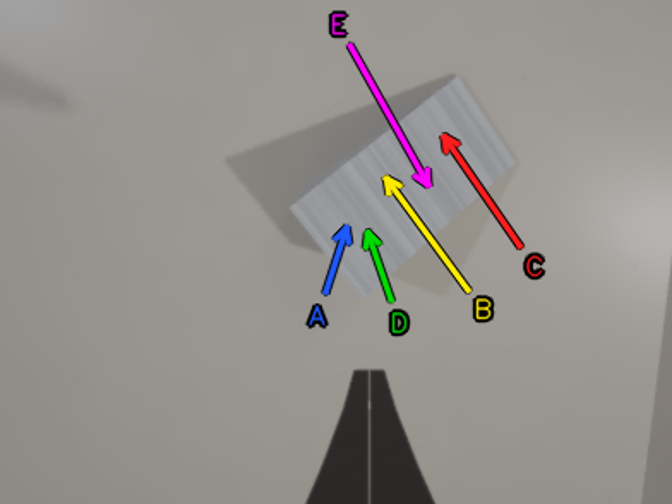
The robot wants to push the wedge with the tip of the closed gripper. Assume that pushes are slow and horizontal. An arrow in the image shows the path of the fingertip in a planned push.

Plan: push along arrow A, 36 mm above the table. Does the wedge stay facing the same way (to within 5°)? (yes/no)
no
